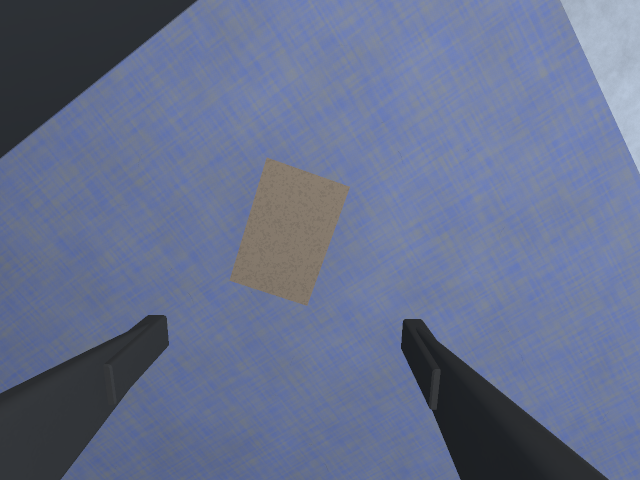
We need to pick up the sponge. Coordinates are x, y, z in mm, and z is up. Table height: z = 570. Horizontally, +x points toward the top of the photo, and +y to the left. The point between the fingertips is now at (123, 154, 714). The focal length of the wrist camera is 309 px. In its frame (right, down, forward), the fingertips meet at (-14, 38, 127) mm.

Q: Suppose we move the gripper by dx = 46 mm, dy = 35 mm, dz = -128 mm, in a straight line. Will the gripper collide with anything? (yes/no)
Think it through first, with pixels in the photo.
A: Path of the gripper's tip: (285, 332) to (257, 199)
Height above the table: 144 mm to 16 mm
After 128 mm, a finger hits the sponge at (324, 215).
Answer: yes

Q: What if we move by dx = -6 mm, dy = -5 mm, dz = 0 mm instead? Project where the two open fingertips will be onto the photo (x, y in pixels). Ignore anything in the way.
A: (180, 344) and (411, 348)

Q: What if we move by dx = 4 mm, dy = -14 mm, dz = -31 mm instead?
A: (223, 293) and (413, 296)

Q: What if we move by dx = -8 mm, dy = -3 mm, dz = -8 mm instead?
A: (185, 339) and (402, 342)

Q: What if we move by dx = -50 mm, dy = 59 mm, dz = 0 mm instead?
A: (46, 434) and (263, 437)

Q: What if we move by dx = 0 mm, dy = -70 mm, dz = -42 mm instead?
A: (333, 293) and (509, 296)

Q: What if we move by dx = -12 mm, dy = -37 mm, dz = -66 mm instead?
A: (278, 296) and (431, 299)

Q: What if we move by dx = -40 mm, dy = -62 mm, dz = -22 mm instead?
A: (319, 382) and (508, 385)

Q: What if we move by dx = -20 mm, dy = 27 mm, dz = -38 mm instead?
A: (157, 329) and (333, 332)
